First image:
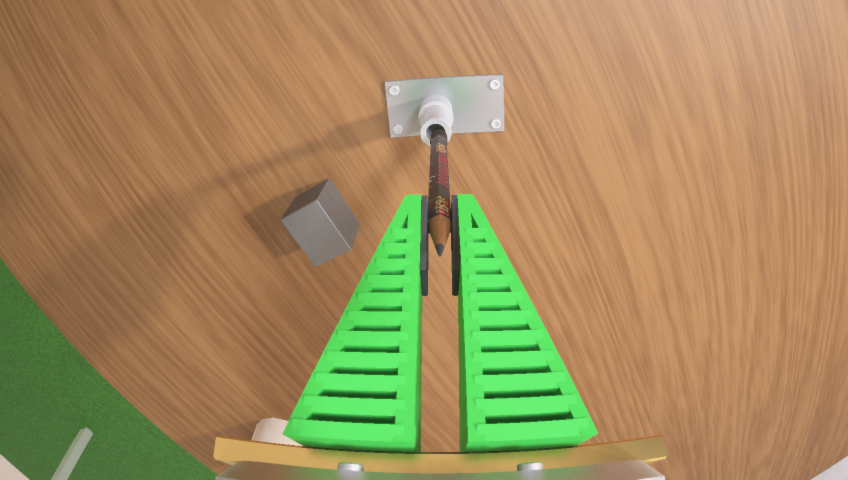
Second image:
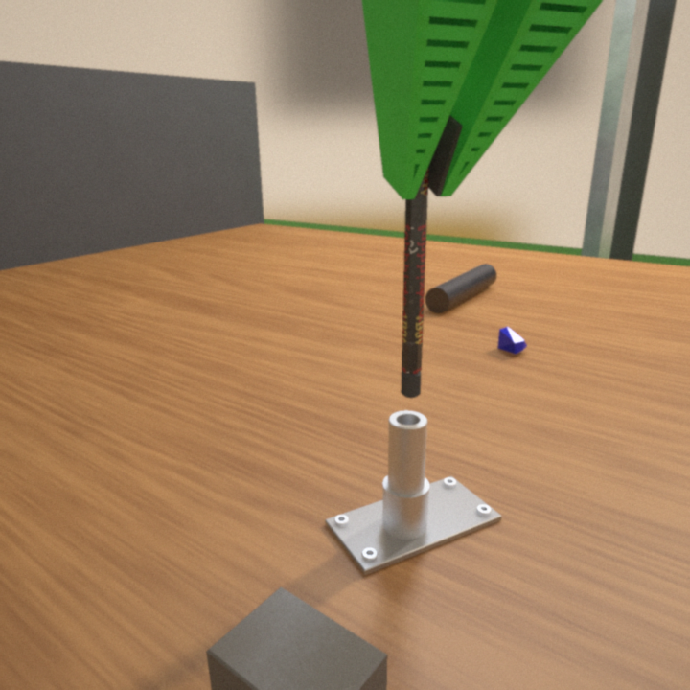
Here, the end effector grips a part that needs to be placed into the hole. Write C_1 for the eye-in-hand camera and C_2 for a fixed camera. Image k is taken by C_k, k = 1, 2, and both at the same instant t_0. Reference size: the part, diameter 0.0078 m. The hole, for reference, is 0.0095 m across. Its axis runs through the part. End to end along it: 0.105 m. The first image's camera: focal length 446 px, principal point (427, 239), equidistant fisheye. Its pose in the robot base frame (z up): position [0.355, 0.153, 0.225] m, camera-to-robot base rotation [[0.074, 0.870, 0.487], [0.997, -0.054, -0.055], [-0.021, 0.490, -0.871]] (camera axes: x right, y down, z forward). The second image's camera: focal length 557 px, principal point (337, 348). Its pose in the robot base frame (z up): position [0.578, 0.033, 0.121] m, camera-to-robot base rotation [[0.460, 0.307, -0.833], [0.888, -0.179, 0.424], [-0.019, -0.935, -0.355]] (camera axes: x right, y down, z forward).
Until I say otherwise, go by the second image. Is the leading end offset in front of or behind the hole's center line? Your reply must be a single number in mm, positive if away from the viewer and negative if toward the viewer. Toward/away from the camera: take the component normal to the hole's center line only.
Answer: 1.7
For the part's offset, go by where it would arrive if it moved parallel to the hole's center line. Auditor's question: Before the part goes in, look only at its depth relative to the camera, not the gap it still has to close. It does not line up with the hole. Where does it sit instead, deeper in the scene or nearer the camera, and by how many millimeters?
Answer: Deeper in the scene, 1.7 mm
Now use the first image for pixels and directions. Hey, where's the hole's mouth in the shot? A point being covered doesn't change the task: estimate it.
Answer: (435, 133)
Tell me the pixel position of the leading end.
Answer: (438, 136)
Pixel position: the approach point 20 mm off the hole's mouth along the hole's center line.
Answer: (435, 145)
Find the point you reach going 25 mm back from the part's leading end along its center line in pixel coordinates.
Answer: (439, 153)
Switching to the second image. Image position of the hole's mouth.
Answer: (408, 419)
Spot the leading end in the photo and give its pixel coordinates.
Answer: (410, 394)
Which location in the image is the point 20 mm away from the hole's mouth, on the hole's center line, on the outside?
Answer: (409, 373)
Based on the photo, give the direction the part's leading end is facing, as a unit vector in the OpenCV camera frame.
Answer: [0.02, 0.93, 0.36]
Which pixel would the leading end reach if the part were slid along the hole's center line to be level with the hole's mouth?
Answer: (409, 417)
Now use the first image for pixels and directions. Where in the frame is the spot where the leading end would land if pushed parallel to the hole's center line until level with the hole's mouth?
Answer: (438, 131)
